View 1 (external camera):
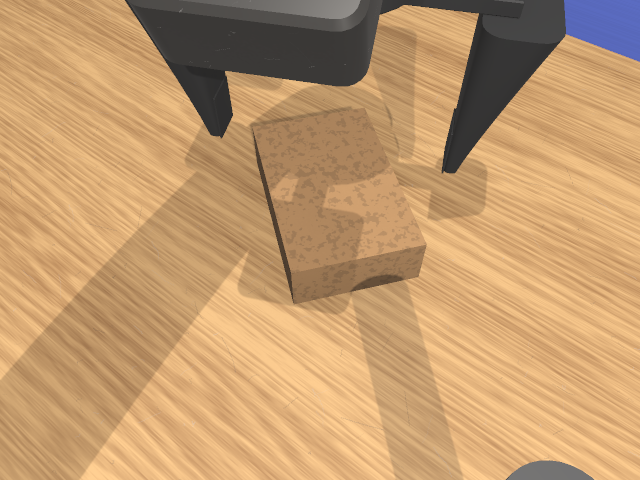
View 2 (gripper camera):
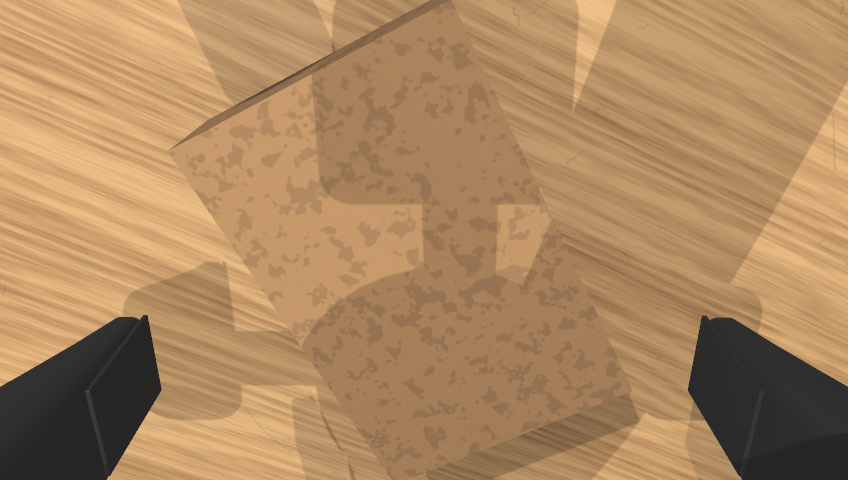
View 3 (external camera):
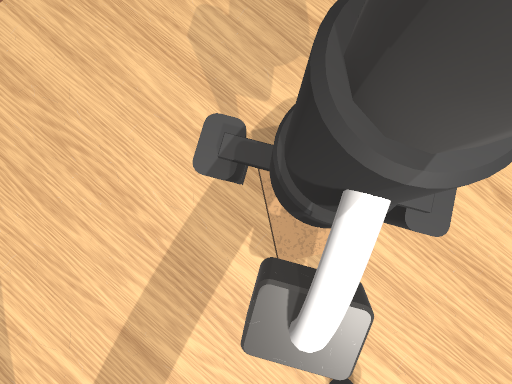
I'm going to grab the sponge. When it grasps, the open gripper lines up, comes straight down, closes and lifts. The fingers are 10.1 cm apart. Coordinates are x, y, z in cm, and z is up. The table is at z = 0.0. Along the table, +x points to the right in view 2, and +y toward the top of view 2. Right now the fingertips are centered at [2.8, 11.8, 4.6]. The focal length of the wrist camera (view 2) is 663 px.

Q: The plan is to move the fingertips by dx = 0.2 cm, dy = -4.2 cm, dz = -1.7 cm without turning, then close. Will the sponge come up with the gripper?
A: No.
